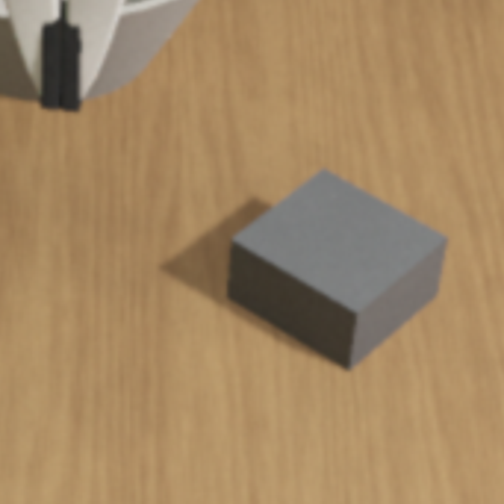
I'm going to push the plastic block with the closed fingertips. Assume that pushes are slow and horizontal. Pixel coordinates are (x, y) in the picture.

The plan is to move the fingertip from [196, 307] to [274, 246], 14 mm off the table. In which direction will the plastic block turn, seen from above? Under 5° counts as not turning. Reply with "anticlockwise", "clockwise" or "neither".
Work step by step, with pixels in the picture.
In the picture, it goes mostly right.
The center of mass is at [336, 267]. Projected to the push's height, it's at [336, 262].
The push's line passes above the center of mass.
Pushing right, above the center of mass, turns it clockwise.
Answer: clockwise
